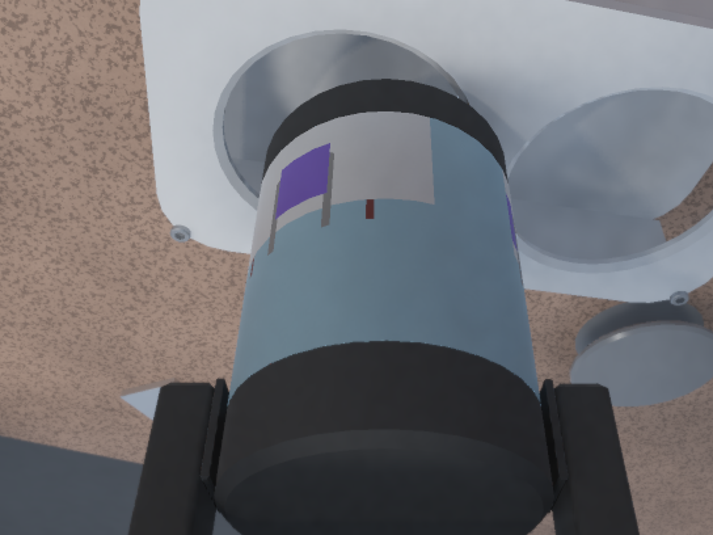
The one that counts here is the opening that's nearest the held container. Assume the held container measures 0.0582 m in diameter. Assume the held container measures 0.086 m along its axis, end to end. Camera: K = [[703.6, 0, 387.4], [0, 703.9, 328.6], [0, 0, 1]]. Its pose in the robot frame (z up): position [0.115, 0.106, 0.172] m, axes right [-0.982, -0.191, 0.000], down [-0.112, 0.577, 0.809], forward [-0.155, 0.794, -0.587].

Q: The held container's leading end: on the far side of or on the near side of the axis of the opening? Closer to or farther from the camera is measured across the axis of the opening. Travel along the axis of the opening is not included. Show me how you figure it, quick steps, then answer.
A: Leading end at (385, 178), opening at (346, 151)
Gap along the axis ≈ 4.5 mm
Pushed straight in, it lands at (385, 165)
Its miss has a component of 13.0 px to the far side
Scale that way ≈ 3.19 px/mm
Offset = 13.0 / 3.19 = 4.1 mm
Final answer: Far side

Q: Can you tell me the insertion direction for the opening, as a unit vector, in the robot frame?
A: [0.00, 0.00, -1.00]

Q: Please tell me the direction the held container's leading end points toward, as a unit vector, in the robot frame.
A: [0.00, 0.00, -1.00]

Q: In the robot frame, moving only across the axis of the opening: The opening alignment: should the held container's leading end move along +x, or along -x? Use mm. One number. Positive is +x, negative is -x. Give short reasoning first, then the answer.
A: Move right ≈ -9.7 mm, along [-0.99, -0.15, 0.00]
Move to the far side ≈ -4.1 mm, along [-0.15, 0.99, 0.00]
x: -9.7 × -0.99 + -4.1 × -0.15 = 10.2 mm
Final answer: 10.2
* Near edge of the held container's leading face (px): (390, 81)
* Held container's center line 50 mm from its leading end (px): (384, 346)
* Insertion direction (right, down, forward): [0.00, -0.81, 0.59]
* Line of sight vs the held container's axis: 42°
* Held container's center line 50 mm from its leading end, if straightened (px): (384, 346)
